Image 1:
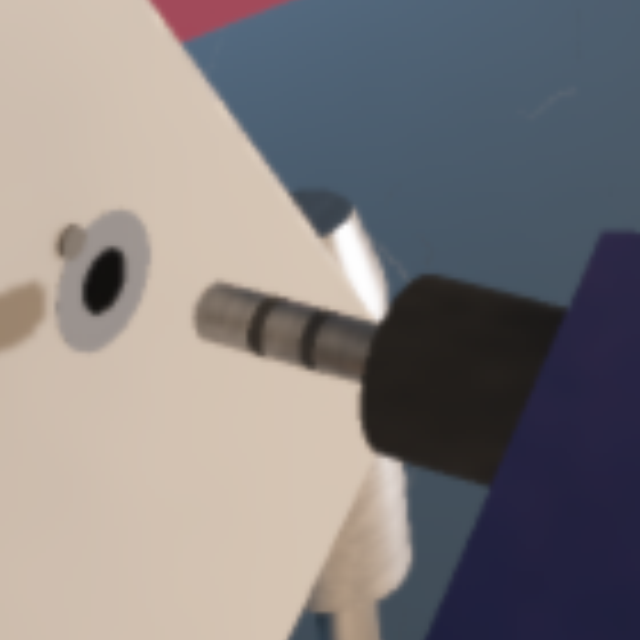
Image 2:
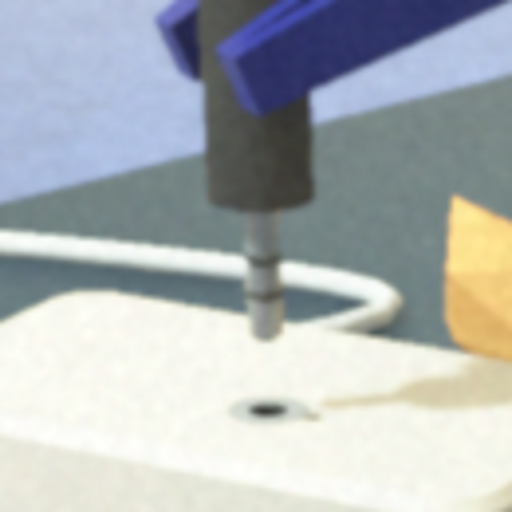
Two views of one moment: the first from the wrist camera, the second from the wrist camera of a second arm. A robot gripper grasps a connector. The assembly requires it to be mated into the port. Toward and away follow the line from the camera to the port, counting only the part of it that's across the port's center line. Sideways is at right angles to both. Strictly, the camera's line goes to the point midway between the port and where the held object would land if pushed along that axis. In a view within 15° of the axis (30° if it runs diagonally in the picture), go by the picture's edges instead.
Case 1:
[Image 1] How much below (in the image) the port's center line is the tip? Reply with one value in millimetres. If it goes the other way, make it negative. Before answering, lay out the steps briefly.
Tip at [205, 309], port at [103, 280]
Gap along the axis ≈ 7.5 mm
Pushed straight in, it lands at [103, 281]
Its miss has a component of 0.7 px toward the bottom of the picture
Scale that way ≈ 17.44 px/mm
Offset = 0.7 / 17.44 = 0.0 mm
Answer: 0.0
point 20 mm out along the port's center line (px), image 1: [388, 357]
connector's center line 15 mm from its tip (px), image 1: [425, 368]
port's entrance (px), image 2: [268, 410]
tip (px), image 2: [266, 338]
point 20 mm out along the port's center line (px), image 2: [260, 212]
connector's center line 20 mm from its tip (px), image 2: [258, 134]
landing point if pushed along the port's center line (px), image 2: [268, 410]
